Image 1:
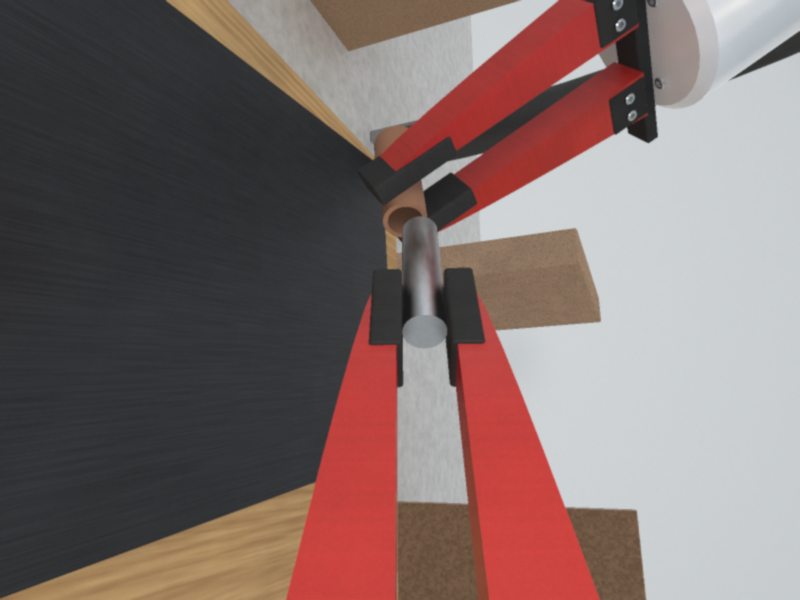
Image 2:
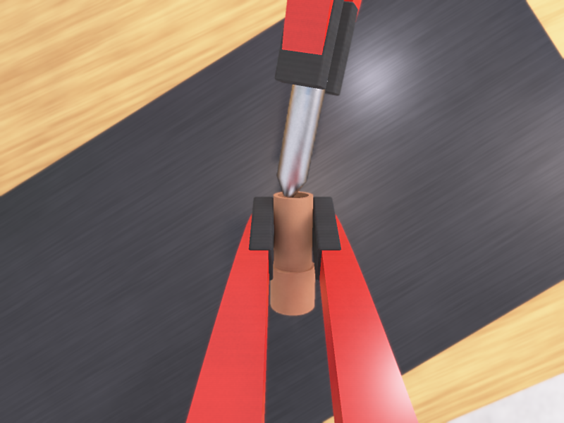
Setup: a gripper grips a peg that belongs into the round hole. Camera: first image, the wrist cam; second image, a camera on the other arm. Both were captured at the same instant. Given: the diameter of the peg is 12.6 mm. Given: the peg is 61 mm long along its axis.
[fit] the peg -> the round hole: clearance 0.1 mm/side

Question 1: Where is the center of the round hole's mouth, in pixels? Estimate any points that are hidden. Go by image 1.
(405, 220)

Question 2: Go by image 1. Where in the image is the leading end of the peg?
(419, 221)

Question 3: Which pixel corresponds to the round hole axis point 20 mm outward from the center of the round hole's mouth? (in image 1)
(409, 258)

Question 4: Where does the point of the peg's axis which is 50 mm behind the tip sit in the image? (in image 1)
(423, 307)

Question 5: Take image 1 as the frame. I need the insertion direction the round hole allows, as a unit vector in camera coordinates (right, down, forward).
[-0.07, -0.74, 0.67]

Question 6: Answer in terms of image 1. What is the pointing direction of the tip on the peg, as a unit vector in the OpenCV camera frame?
[0.00, -0.61, 0.79]

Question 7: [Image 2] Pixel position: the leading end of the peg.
(288, 196)

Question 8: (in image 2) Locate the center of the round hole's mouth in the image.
(293, 195)

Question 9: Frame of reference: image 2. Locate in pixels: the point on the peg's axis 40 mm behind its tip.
(307, 93)

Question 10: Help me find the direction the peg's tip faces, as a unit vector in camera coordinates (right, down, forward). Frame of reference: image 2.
[-0.18, 0.96, 0.23]

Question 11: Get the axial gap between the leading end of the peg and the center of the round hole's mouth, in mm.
0.5 mm

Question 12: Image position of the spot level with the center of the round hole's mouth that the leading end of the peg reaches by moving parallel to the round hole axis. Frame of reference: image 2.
(288, 197)

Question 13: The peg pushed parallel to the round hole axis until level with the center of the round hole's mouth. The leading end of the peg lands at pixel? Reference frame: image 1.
(419, 220)

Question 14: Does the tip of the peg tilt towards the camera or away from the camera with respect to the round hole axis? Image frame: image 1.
away

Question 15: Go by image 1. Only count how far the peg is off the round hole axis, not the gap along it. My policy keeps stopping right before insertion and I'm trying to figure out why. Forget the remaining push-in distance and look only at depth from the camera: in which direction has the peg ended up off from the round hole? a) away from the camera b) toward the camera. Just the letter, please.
a

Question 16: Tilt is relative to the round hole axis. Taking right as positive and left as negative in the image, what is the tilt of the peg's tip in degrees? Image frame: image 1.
3°

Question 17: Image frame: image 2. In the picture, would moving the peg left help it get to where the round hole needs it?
No

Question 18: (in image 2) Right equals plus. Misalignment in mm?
-2.0 mm
